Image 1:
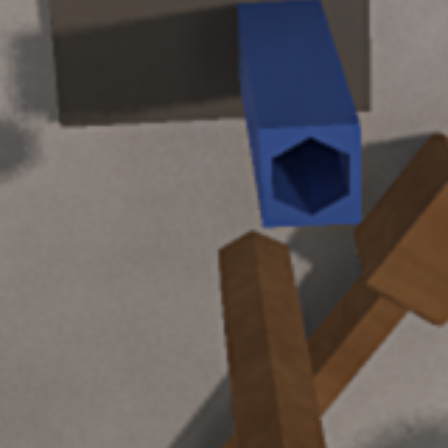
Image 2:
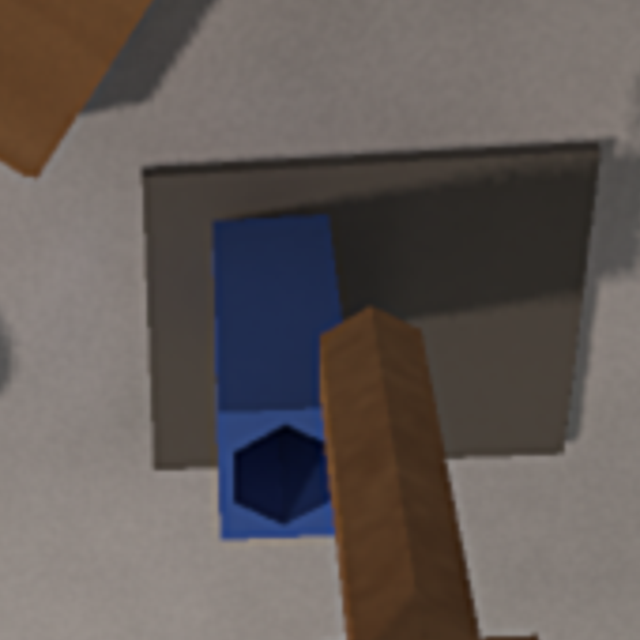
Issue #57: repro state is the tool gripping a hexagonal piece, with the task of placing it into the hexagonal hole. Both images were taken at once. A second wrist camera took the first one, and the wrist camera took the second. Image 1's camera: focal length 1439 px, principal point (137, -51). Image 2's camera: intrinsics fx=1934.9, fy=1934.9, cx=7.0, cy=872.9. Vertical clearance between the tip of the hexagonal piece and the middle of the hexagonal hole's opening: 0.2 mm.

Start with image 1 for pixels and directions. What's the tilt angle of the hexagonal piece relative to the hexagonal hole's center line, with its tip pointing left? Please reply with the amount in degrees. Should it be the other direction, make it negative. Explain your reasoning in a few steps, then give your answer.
Tip at (253, 263)
30 mm back along its center line: (276, 421)
If it were straight, that would be at (276, 421)
The difference has a component of 0.0 px right
At about 9.71 px/mm, that's 0.0 / 9.71 = 0.0 mm
Its back end leans asin(0.0 / 30) = 0° that way
=> 0
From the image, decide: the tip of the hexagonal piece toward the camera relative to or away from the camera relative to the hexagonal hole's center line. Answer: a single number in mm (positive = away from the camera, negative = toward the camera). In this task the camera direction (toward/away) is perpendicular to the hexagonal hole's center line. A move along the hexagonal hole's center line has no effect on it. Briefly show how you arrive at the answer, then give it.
Image 1: tip at (253, 263), hexagonal hole at (310, 176)
Image 2: tip at (369, 357), hexagonal hole at (284, 475)
Let g be the gap along the axis, d the offset away from image 1's camera, and s the offset to the right in image 1
s ≈ -8.7 mm
In image 1 it looks 8.8 mm out along the axis: 0.49 g + 0.87 d + 0.04 s = 8.8
In image 2 it looks -9.3 mm out along the axis: 0.52 g - 0.85 d + 0.05 s = -9.3
Solving: g = 0.1 mm, d = 10.5 mm
=> 10.5
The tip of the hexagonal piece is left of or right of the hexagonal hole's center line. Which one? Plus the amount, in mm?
Left, 8.7 mm
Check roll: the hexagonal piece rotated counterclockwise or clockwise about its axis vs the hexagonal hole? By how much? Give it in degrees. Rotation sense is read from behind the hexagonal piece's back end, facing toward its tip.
Counterclockwise, 1°
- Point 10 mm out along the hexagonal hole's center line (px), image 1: (320, 219)
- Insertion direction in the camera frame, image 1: [0.00, -0.34, 0.94]
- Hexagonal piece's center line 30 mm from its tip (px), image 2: (397, 547)
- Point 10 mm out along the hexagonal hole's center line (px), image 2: (289, 535)
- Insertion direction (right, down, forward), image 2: [0.07, -0.68, 0.73]
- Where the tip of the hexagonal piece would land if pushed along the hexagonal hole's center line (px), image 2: (369, 356)
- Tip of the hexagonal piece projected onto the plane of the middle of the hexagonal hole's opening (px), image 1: (253, 263)
